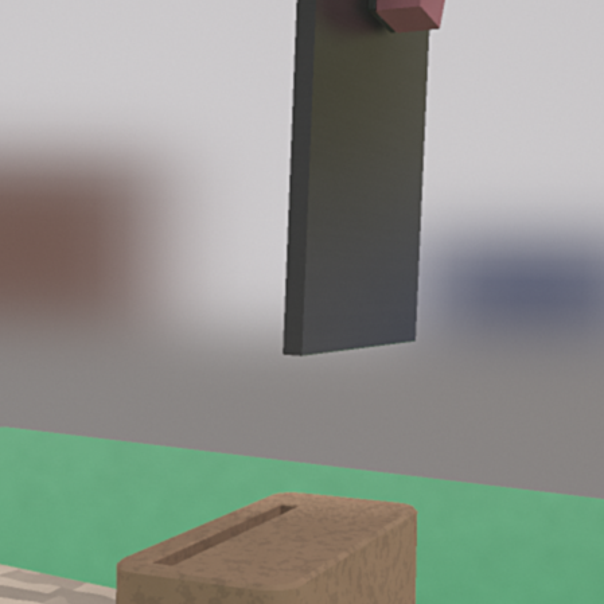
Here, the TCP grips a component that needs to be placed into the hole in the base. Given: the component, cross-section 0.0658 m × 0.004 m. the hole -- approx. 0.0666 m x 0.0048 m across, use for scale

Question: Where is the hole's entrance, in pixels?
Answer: [232, 530]
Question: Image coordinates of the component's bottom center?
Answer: [356, 347]
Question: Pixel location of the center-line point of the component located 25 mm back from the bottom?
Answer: [361, 228]
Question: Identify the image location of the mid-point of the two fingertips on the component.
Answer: [368, 23]
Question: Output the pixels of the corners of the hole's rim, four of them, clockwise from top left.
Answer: [149, 562], [280, 503], [299, 505], [171, 565]
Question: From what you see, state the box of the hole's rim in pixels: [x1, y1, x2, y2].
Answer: [149, 503, 299, 565]
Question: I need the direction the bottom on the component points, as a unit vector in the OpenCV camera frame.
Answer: [-0.03, 1.00, 0.05]
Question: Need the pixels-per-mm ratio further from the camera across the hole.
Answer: 1.0
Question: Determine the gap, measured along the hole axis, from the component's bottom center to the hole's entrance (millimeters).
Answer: 40.2
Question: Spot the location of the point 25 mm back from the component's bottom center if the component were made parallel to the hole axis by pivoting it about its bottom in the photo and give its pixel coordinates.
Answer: [358, 228]
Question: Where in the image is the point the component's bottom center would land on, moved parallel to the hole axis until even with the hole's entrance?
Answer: [352, 536]
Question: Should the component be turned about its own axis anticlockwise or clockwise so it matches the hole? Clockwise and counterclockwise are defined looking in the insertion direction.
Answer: Anticlockwise
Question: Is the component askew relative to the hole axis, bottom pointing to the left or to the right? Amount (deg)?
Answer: 1° left
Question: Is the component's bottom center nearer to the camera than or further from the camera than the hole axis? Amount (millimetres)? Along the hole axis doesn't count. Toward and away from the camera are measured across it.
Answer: 2.4 mm nearer
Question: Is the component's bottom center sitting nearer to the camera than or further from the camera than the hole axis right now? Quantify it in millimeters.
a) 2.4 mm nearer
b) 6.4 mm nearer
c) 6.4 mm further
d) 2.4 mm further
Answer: a
